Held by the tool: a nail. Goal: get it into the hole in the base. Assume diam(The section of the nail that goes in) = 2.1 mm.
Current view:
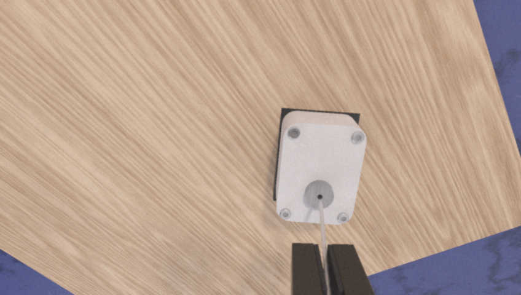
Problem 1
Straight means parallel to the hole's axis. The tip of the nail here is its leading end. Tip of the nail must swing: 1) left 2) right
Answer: 1
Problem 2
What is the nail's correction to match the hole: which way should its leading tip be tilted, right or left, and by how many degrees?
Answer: Left, 6 degrees
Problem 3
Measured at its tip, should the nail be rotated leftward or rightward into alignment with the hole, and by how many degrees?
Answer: Leftward, 6°
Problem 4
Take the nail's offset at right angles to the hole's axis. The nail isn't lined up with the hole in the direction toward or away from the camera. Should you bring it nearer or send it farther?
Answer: Farther
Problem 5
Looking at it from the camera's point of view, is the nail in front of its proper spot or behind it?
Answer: front
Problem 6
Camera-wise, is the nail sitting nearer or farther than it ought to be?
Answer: nearer
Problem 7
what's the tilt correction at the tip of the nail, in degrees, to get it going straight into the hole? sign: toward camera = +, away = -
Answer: -5°
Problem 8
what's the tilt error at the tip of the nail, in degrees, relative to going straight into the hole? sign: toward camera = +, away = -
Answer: +5°
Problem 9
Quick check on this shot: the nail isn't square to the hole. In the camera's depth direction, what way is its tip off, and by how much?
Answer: Toward the camera, 5°
